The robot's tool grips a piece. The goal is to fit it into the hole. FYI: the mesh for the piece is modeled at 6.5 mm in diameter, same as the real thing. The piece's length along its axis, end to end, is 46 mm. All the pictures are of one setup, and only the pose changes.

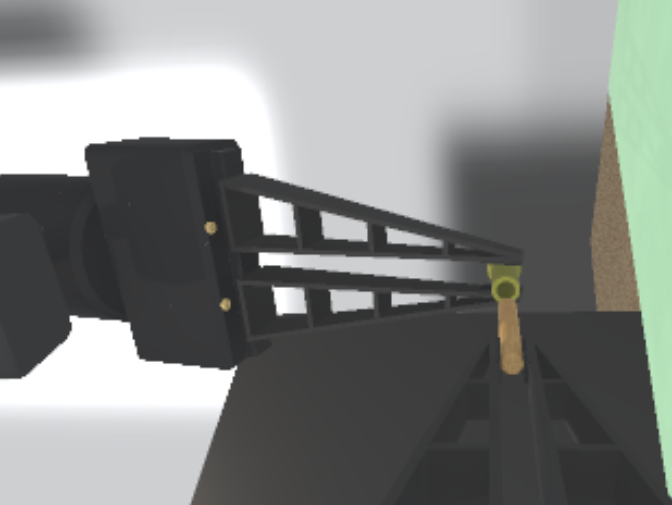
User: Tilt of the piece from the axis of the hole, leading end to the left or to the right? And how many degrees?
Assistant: 0 degrees

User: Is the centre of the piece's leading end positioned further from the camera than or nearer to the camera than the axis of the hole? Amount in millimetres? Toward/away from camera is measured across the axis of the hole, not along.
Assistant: 0.0 mm

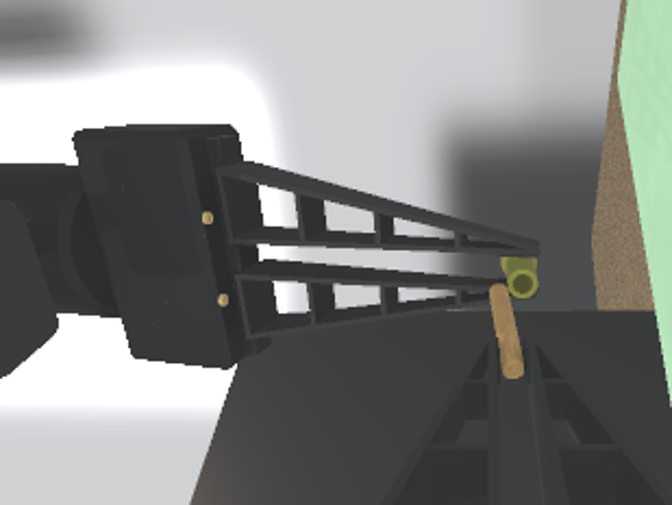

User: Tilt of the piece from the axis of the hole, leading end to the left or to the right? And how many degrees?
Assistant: Left, 3 degrees

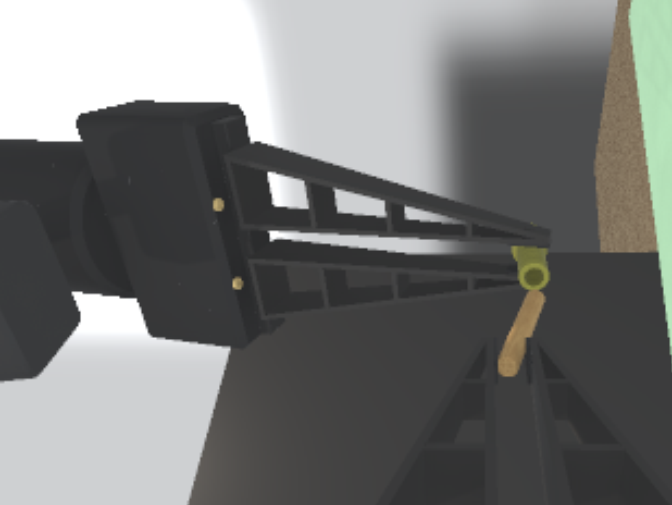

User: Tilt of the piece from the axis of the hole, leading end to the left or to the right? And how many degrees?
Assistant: Right, 14 degrees

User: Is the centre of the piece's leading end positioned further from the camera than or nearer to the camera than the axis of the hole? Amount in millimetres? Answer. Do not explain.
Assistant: Further, 3.0 mm

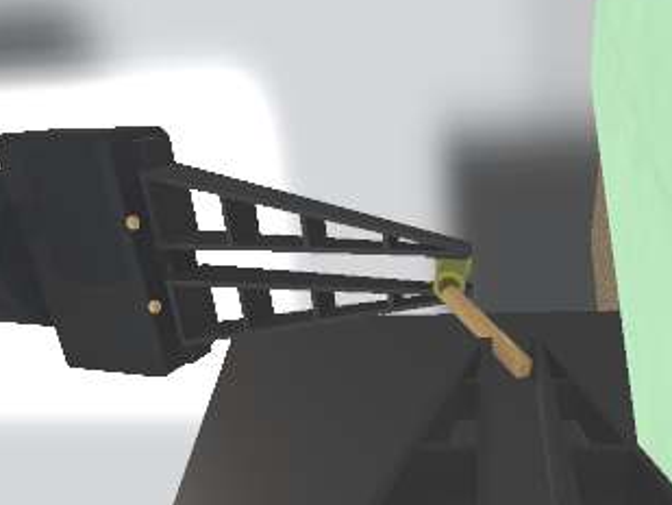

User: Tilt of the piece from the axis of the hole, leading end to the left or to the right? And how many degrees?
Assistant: Left, 33 degrees

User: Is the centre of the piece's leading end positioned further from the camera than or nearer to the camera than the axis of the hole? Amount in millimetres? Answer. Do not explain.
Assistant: Further, 1.8 mm

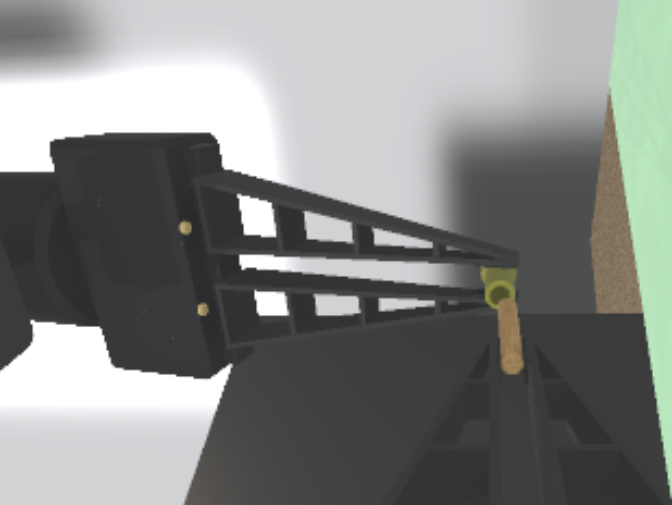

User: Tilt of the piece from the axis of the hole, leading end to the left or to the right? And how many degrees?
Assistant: 0 degrees

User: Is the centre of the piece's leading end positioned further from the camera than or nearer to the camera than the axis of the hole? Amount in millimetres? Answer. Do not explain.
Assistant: Further, 3.8 mm

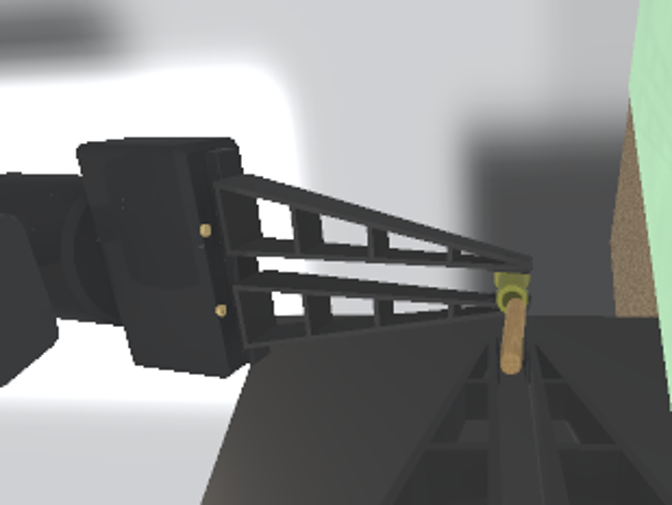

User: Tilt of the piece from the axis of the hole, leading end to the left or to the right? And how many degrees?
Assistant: Right, 3 degrees

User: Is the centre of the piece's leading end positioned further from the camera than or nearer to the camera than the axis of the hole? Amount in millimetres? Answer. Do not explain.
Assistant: Further, 1.6 mm

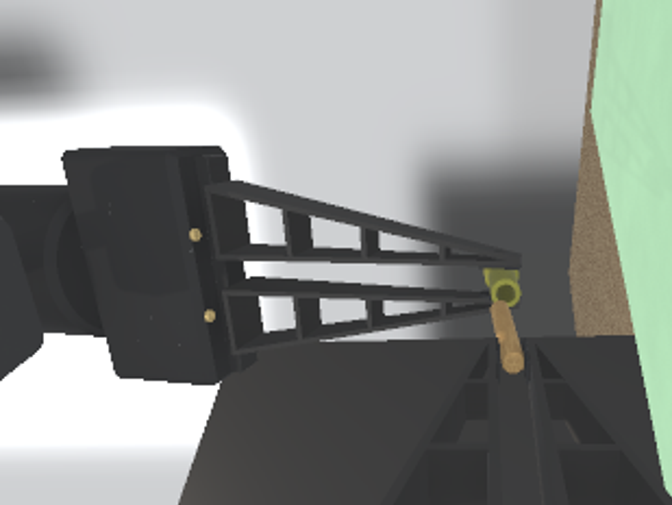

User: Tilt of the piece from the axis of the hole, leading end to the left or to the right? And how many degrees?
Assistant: Left, 1 degree

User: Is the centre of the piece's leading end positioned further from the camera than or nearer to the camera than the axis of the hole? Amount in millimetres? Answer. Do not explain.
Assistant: Further, 2.3 mm

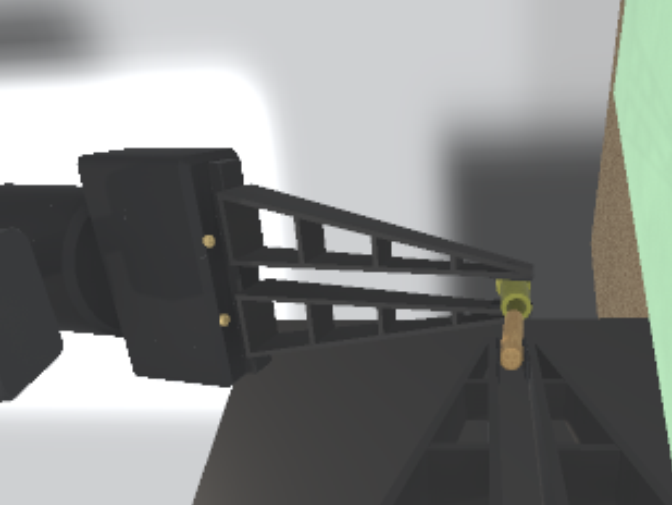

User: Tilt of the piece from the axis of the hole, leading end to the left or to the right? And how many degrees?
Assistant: Right, 3 degrees

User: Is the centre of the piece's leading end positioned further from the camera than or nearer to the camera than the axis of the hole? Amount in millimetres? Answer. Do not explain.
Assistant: Further, 1.8 mm
